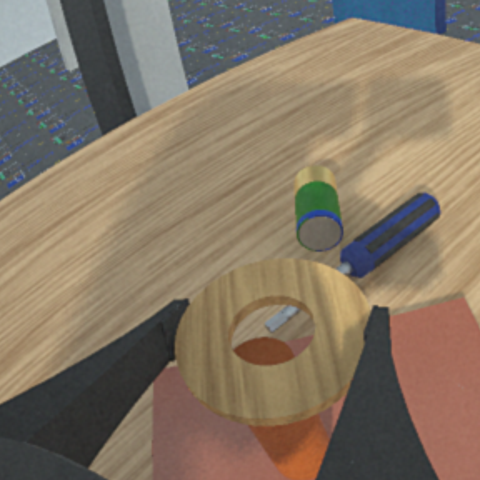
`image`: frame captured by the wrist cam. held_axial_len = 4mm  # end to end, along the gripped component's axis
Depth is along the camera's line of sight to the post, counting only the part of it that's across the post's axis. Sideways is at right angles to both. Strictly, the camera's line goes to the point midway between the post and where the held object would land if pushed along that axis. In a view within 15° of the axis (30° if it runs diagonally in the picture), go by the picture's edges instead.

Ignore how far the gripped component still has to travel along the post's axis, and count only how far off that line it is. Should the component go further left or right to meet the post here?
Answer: left
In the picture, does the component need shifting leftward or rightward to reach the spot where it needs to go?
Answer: It needs shifting leftward.
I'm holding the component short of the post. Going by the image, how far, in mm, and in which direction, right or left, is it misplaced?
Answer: 8.5 mm, right
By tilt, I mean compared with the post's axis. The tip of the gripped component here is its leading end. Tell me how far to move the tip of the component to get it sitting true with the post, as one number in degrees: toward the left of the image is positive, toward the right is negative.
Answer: -3°
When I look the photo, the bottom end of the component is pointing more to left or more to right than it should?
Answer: left
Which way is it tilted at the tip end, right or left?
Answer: left
